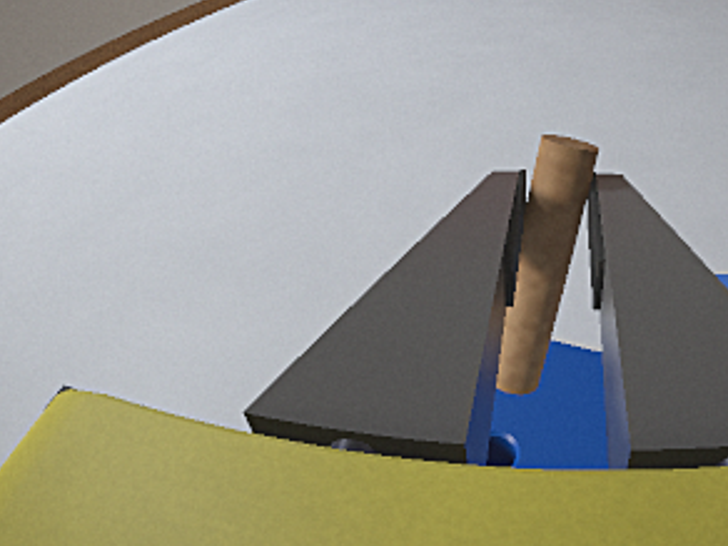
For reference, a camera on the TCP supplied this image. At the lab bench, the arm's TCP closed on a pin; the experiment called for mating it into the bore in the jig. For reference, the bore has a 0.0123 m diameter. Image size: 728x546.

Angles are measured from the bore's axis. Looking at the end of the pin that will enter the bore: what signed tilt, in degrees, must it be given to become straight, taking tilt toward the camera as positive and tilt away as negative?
-17°
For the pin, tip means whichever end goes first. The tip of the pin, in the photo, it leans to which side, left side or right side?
left
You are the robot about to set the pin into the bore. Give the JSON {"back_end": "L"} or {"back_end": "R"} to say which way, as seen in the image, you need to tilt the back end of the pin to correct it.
{"back_end": "L"}
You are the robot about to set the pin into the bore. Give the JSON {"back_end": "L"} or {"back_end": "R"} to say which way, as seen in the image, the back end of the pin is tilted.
{"back_end": "R"}
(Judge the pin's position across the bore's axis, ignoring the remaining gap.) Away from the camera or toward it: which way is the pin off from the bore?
away
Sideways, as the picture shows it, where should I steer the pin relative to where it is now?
Further left
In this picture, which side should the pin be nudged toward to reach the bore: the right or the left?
It should be nudged toward the left.
